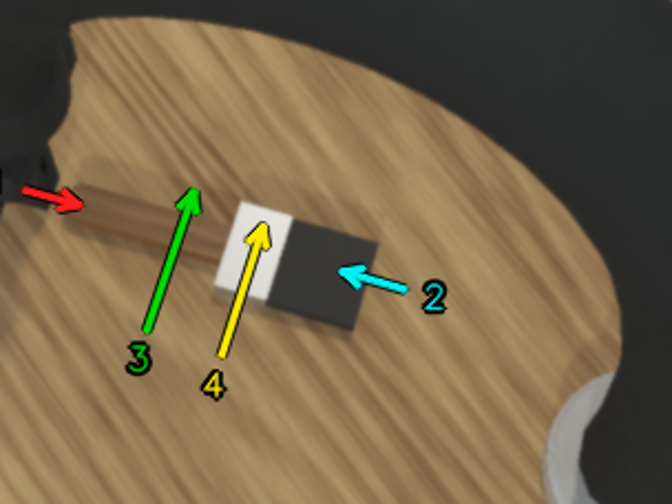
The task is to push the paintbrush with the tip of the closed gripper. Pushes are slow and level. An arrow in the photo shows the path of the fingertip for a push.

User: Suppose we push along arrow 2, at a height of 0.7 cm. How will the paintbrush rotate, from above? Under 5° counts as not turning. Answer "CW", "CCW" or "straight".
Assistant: straight
